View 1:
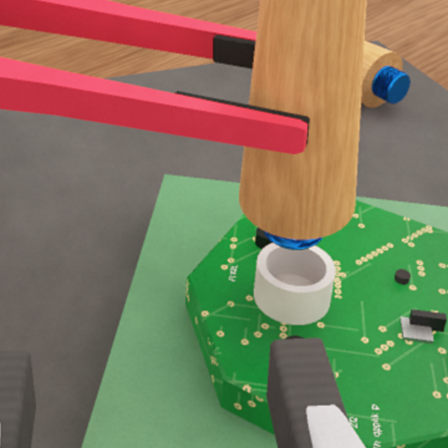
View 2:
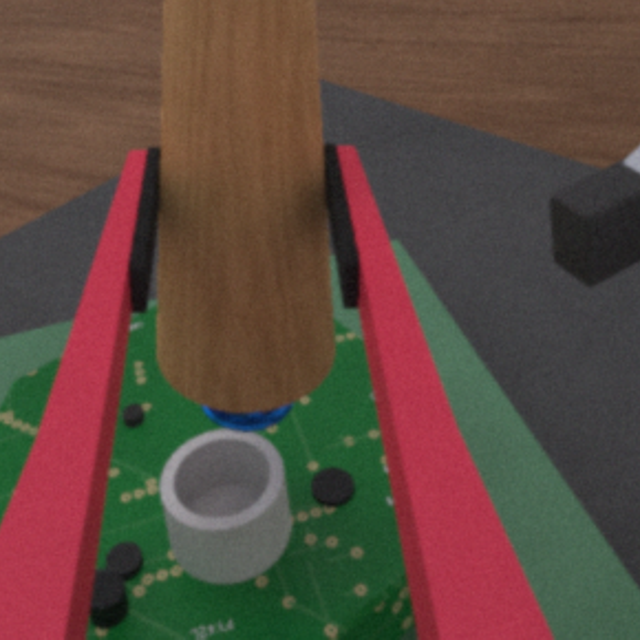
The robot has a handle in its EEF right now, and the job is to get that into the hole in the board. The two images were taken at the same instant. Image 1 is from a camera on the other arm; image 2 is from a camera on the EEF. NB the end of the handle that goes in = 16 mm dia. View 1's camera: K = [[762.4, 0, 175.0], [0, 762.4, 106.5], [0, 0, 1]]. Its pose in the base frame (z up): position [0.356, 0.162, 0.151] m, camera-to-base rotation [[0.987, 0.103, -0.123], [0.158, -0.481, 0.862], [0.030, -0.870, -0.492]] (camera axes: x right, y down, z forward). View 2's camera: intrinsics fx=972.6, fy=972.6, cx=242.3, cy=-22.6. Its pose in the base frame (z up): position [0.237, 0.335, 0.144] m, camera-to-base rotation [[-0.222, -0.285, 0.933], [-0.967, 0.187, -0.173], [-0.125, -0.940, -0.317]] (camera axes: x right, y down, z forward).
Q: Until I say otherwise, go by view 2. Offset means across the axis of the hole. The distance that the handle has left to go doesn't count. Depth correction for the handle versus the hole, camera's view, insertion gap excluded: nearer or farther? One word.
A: farther
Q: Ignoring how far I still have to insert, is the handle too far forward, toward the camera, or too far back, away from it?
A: It's too far forward.
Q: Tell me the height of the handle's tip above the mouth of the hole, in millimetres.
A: 16.6 mm
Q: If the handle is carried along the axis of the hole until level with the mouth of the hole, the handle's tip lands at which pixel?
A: [259, 476]
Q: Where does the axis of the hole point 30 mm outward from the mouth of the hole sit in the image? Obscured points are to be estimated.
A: [197, 331]
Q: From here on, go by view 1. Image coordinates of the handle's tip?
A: [293, 229]
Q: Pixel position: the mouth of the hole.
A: [296, 265]
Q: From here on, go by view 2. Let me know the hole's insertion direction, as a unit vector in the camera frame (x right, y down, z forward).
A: [0.13, 0.94, 0.32]
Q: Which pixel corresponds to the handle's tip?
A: [246, 397]
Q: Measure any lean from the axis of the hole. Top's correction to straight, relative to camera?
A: 2° away from the camera.
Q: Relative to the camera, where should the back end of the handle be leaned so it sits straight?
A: Away from the camera
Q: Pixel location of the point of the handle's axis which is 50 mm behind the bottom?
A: [241, 126]
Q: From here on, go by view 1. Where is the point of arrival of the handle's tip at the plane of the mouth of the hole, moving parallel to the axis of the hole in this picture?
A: [287, 279]
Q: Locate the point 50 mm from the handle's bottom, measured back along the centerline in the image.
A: [307, 63]
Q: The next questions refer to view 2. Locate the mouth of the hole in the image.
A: [221, 476]
